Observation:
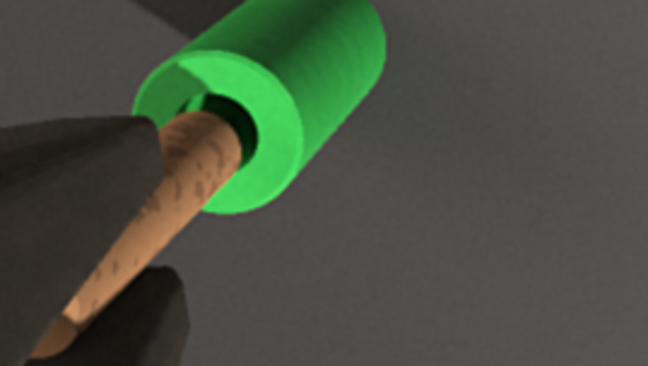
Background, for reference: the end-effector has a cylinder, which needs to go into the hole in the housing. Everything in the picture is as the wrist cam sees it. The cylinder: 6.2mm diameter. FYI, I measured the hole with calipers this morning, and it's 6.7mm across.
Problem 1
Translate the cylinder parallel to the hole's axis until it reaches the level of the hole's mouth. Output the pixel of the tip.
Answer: (217, 134)

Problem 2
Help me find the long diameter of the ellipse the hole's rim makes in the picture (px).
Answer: 89 px

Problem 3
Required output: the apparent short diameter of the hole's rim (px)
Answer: 79 px

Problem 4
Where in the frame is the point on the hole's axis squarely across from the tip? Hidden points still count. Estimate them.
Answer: (198, 150)

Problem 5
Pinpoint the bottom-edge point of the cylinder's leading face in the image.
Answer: (204, 188)

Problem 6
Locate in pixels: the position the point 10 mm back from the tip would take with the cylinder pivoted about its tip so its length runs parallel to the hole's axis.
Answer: (155, 191)

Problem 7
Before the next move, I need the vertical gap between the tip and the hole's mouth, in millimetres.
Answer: 4.2 mm

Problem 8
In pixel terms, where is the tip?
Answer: (200, 149)

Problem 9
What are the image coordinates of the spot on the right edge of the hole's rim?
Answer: (258, 134)

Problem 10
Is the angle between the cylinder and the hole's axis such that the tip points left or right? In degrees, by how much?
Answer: 0.0°

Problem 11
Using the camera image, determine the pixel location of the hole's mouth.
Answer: (215, 134)

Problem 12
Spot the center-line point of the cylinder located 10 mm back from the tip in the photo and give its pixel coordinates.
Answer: (155, 191)
